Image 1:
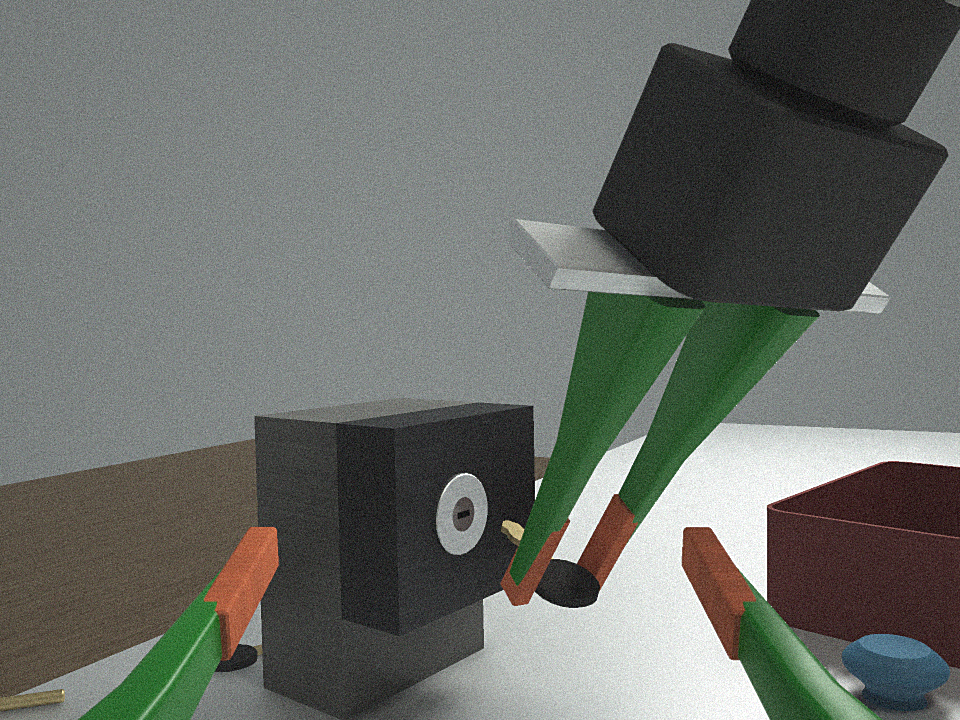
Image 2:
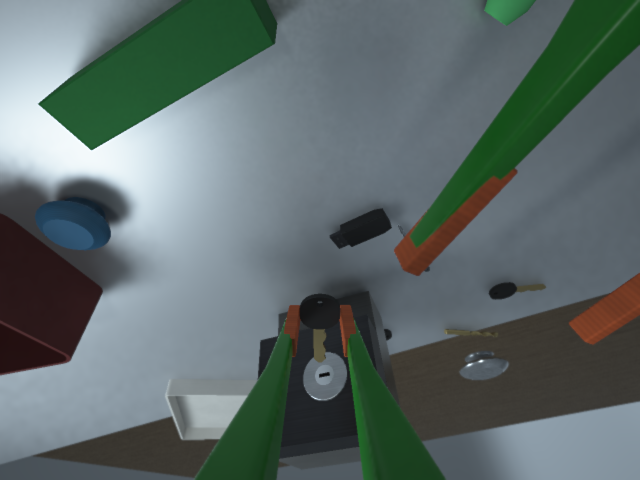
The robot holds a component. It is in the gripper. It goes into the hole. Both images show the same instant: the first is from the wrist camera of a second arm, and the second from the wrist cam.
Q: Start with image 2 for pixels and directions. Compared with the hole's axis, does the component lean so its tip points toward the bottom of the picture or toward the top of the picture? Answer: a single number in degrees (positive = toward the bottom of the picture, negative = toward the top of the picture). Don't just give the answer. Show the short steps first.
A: Tip at (319, 360)
30 mm back along its center line: (319, 323)
If it were straight, that would be at (300, 340)
The difference has a component of 17.1 px toward the top of the picture
At about 1.66 px/mm, that's 17.1 / 1.66 = 10.3 mm
Its rear end leans asin(10.3 / 30) = 20° that way, so its tip points toward the bottom of the picture
Final answer: 20
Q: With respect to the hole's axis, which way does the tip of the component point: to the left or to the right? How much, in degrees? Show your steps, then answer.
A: Tip at (319, 360)
30 mm back along its center line: (319, 323)
If it were straight, that would be at (300, 340)
The difference has a component of 16.8 px to the right
At about 1.68 px/mm, that's 16.8 / 1.68 = 10.0 mm
Its rear end leans asin(10.0 / 30) = 19° that way, so its tip points to the left
Final answer: Left, 19°
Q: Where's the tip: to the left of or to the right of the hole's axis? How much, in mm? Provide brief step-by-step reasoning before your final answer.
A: Tip at (319, 360), hole at (324, 374)
Gap along the axis ≈ 24.7 mm
Pushed straight in, it lands at (333, 374)
Its miss has a component of 8.8 px to the right
Scale that way ≈ 1.42 px/mm
Offset = 8.8 / 1.42 = 6.2 mm
Final answer: Right, 6.2 mm
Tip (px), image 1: (505, 523)
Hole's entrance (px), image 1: (463, 514)
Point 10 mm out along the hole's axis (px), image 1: (483, 517)
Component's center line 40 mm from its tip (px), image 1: (566, 585)
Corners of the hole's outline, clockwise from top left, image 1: (457, 512), (469, 509), (469, 515), (457, 519)
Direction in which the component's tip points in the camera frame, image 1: [-0.48, -0.35, 0.81]
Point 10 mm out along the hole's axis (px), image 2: (319, 369)
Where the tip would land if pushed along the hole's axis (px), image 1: (453, 514)
